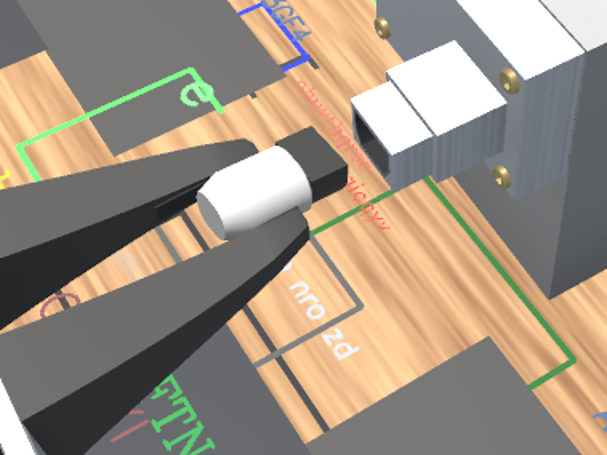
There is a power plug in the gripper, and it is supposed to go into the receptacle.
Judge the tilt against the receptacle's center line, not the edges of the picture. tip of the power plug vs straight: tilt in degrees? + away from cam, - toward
+9°
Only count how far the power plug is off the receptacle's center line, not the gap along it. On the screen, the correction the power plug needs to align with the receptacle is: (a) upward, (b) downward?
(b) downward
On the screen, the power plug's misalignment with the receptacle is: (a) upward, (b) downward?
(a) upward
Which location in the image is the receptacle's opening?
(371, 146)
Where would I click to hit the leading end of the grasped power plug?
(329, 160)
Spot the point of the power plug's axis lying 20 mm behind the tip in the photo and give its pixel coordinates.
(261, 192)
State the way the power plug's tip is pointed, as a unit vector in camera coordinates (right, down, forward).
[0.77, -0.40, 0.49]
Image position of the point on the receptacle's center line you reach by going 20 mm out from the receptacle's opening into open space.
(302, 178)
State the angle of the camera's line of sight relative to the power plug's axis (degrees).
67
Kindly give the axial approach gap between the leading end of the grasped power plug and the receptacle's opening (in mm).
12.1
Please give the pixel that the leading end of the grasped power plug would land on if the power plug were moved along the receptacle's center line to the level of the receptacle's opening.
(371, 140)
